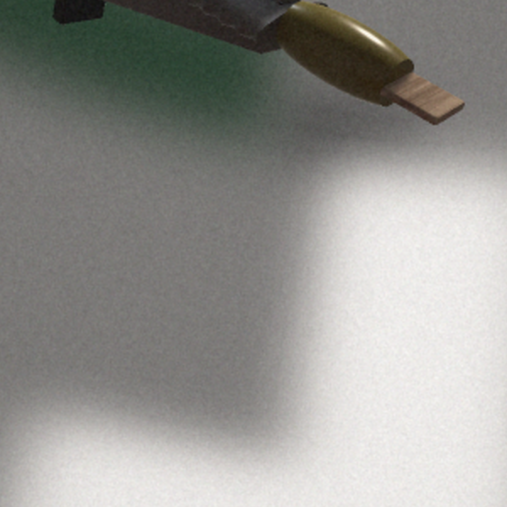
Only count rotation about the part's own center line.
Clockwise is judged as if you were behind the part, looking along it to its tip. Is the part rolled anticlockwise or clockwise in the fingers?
clockwise
